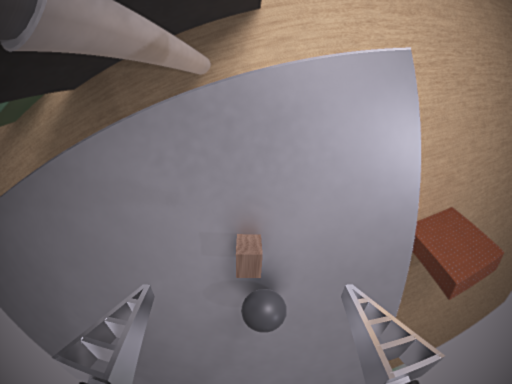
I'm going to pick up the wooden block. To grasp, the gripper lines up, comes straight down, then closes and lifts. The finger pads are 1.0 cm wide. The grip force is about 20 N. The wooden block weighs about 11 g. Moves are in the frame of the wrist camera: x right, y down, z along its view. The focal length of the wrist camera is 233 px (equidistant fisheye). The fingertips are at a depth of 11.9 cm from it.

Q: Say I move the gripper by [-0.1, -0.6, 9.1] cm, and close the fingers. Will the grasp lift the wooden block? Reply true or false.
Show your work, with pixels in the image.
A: Open fingertips: [191, 246] and [308, 246]
Their height above the table: 1.1 cm
Way in: clear.
The fingers overlap it by 1.8 cm from their tips.
Width at the pads: 2.2 cm
Once gripped, the pads press on it head-on.
Weight: about 11 g
Center of mass: [248, 256], 0.7 cm horizontally from the middle of where it's gripped
The pads can hold that.
Answer: true

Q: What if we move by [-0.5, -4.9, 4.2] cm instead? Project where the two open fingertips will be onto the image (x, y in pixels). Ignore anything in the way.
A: [166, 202] and [320, 203]

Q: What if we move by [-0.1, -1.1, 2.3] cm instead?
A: [164, 262] and [331, 262]
